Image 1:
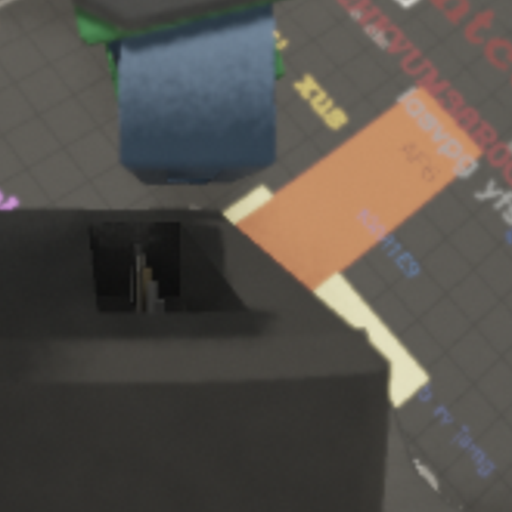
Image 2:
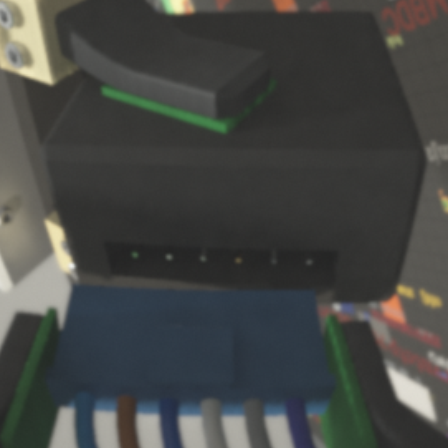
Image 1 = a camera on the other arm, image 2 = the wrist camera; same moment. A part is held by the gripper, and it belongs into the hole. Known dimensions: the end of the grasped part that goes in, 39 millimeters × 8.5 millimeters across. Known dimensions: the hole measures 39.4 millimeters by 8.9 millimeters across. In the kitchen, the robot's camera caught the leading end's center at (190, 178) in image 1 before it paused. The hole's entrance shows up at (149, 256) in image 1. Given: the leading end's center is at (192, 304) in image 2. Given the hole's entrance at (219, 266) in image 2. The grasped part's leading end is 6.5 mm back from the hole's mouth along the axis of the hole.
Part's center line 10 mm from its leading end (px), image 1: (190, 44)
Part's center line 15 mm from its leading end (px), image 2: (190, 383)
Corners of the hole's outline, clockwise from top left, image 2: (103, 241), (339, 250), (334, 285), (112, 275)
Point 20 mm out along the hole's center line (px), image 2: (204, 366)
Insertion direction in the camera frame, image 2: [0.15, -0.51, 0.85]
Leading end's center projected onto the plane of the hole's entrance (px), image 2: (198, 275)
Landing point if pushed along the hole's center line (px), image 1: (189, 264)

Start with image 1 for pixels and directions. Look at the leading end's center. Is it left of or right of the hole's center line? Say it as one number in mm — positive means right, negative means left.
3.0

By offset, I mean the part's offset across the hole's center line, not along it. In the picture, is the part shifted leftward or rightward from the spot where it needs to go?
It's shifted rightward.

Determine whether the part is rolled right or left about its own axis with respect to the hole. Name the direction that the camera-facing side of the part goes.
Left

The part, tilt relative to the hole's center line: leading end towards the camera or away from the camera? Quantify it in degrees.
Towards, 7°

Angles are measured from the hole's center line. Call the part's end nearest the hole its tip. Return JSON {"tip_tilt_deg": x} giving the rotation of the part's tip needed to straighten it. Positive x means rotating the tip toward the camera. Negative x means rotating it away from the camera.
{"tip_tilt_deg": -7}

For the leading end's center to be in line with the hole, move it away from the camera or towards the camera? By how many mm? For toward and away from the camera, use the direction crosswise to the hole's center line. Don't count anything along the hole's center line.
Away, 3.6 mm

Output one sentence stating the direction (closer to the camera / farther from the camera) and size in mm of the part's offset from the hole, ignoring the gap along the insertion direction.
The part is 3.6 mm closer to the camera.
